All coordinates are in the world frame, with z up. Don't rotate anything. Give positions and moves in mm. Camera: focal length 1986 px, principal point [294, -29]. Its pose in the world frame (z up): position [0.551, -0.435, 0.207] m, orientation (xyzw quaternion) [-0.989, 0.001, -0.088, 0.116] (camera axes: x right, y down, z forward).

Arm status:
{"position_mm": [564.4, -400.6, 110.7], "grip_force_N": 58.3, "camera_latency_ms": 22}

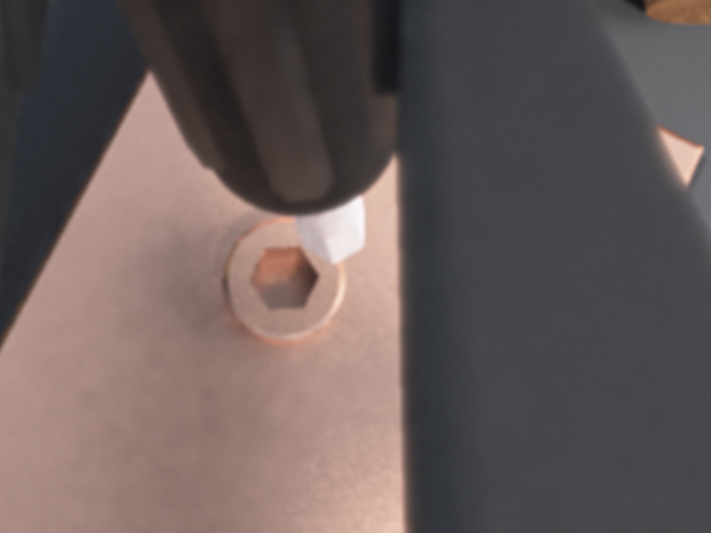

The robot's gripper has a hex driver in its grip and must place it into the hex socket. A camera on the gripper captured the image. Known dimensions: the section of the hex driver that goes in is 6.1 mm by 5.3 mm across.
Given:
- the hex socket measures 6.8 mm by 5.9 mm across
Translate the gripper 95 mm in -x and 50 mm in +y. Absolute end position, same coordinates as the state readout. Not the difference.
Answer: [469.4, -350.6, 110.7]
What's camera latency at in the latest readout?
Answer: 22 ms
